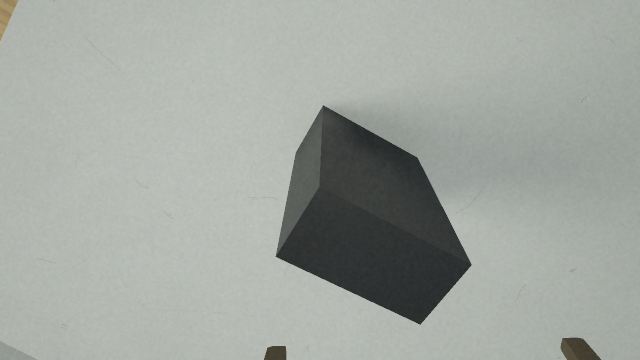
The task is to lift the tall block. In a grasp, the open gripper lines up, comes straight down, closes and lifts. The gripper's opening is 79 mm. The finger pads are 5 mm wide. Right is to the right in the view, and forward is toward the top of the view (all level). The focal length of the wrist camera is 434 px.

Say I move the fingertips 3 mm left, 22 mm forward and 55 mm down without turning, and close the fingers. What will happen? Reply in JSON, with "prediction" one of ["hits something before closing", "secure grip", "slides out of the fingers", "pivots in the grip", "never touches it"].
{"prediction": "hits something before closing"}
